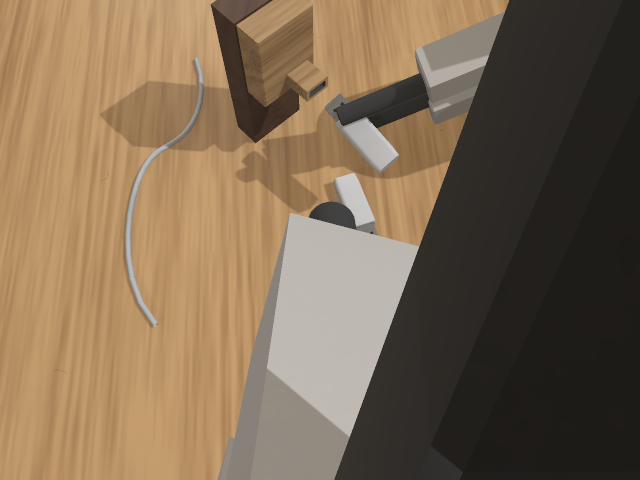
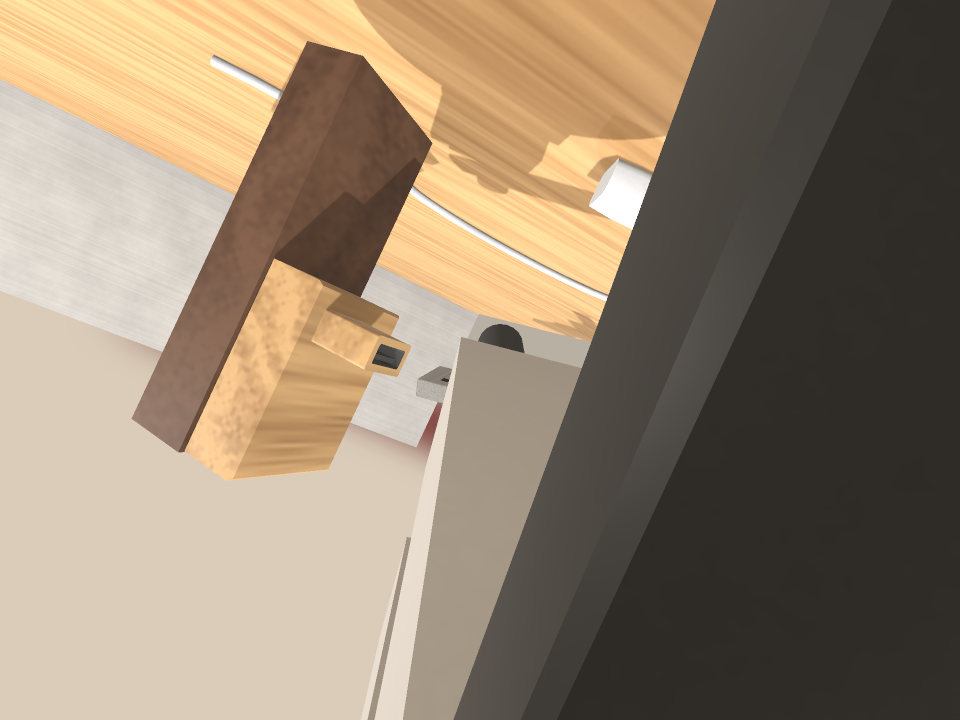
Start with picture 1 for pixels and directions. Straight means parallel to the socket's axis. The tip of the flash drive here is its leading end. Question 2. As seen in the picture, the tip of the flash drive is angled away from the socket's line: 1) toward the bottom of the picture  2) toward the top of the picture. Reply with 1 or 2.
2
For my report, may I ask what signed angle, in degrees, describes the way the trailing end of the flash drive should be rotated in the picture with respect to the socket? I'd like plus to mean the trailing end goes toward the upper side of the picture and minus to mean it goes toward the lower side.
+8°
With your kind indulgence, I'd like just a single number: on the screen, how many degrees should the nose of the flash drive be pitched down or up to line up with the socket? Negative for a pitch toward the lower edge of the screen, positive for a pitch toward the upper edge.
-8°
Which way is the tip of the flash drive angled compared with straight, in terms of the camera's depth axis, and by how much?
Toward the camera, 9°
